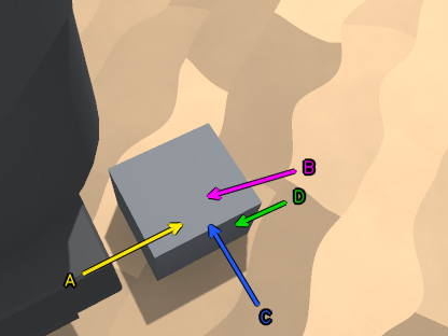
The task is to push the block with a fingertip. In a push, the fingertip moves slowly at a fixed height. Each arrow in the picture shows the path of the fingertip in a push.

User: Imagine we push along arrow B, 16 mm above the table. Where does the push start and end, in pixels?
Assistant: From (294, 171) to (209, 196)

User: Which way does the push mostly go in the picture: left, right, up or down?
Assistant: left

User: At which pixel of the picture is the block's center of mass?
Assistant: (182, 203)

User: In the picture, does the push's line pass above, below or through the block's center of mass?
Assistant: Through it

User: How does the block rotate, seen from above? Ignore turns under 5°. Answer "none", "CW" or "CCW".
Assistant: none
